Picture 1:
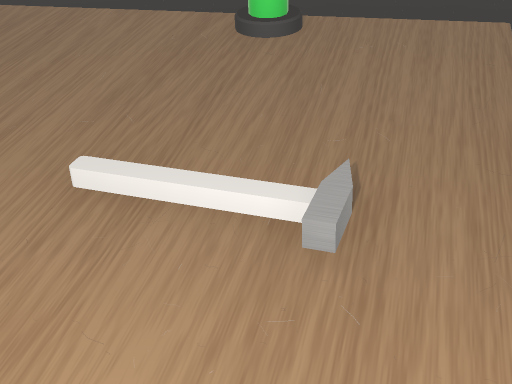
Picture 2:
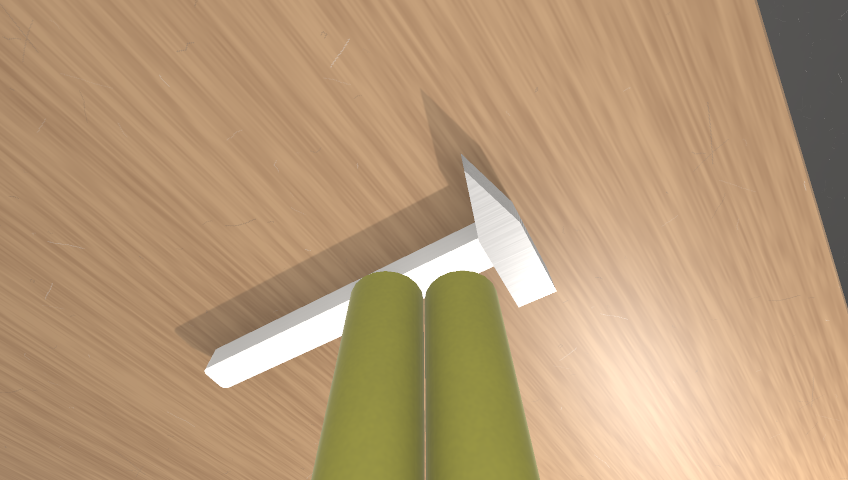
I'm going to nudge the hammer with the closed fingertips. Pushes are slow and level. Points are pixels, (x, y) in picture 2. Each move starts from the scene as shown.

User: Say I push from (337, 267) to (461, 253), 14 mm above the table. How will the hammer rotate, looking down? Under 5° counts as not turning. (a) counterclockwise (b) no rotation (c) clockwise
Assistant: a

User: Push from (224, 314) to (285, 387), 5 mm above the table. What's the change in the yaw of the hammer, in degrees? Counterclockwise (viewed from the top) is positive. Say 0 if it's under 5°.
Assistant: 19

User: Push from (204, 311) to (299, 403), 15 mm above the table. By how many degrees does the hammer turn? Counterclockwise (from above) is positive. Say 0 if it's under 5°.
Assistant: 23
